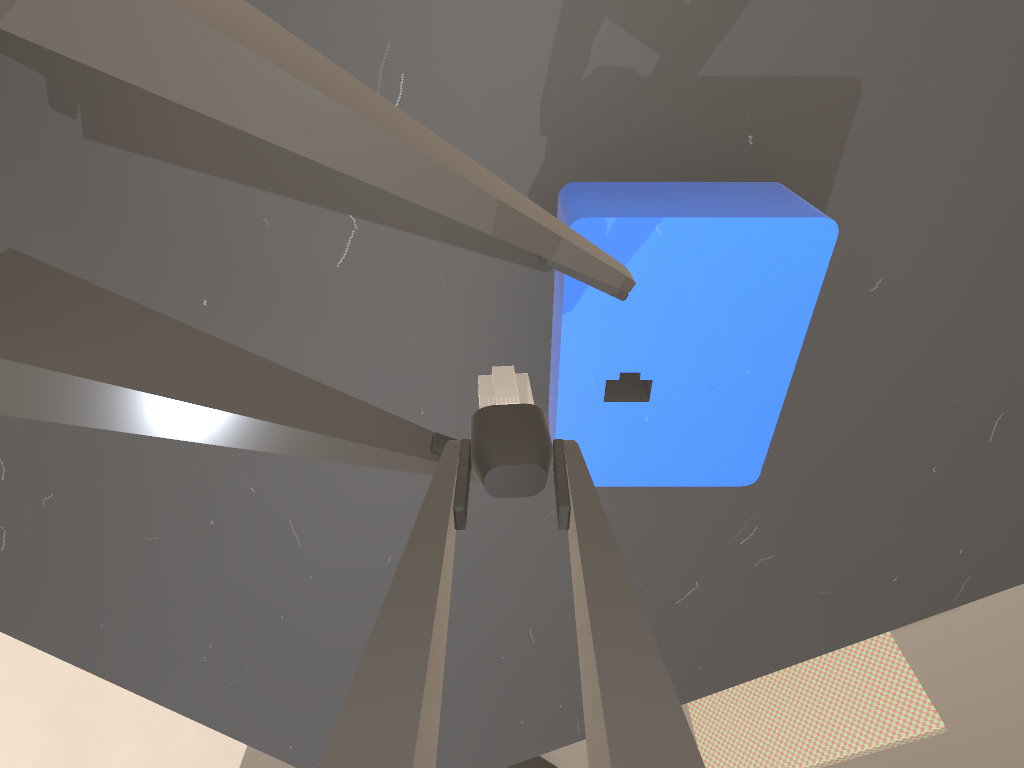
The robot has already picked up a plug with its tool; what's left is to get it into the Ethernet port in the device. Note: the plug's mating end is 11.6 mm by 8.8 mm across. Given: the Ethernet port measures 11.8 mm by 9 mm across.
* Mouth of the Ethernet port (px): (627, 390)
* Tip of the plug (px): (502, 385)
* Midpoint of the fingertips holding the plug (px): (511, 448)
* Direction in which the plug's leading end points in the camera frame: [-0.09, -0.56, 0.82]
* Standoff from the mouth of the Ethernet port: 9.0 mm
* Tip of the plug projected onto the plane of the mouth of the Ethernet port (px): (503, 364)
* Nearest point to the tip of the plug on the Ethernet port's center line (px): (634, 412)

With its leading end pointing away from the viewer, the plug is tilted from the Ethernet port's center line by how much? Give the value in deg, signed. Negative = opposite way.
-1

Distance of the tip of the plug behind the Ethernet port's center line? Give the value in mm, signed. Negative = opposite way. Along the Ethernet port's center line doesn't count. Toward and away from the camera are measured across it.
-13.2
